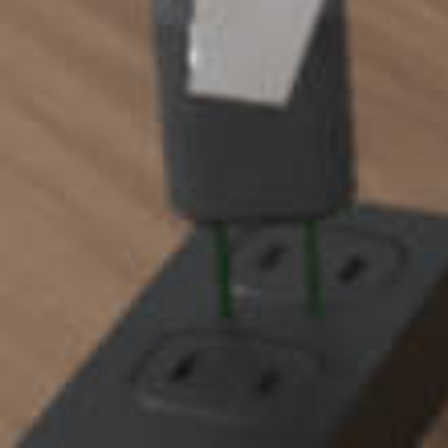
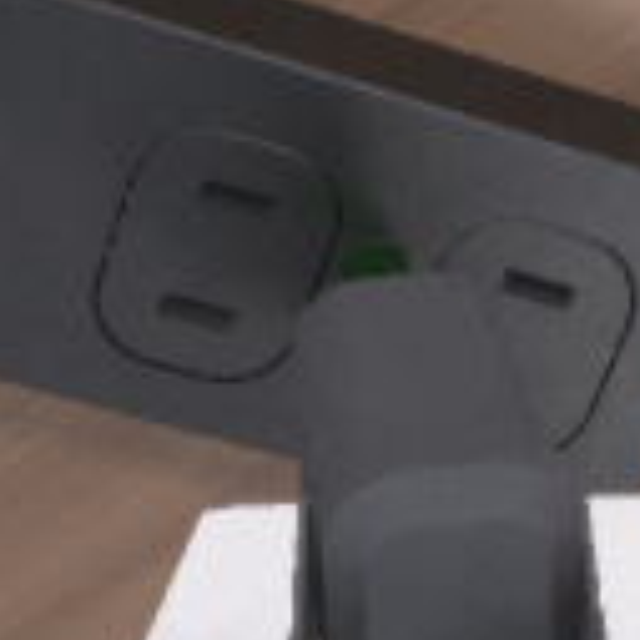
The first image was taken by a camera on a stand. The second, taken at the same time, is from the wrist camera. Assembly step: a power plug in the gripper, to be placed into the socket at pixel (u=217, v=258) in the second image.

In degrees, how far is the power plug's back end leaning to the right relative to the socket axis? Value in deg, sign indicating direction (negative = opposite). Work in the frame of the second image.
+3

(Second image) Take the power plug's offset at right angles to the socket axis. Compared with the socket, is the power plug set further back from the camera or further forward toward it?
Further back

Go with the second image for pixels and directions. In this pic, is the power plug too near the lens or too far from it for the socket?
Too far

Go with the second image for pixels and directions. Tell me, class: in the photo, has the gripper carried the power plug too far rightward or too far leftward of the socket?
It has carried it too far rightward.

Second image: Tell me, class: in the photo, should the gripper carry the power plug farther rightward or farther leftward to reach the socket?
It should carry it farther leftward.

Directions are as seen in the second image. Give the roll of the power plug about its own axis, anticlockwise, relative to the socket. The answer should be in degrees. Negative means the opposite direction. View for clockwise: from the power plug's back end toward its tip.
+23
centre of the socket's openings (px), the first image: (227, 374)
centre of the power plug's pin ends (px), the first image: (271, 307)
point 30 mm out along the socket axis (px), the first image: (212, 188)
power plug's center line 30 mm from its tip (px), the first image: (257, 119)
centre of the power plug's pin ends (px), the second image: (374, 309)
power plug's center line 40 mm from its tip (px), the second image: (436, 553)
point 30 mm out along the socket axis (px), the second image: (212, 422)
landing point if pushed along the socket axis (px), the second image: (373, 303)
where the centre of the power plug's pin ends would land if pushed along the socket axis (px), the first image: (272, 315)
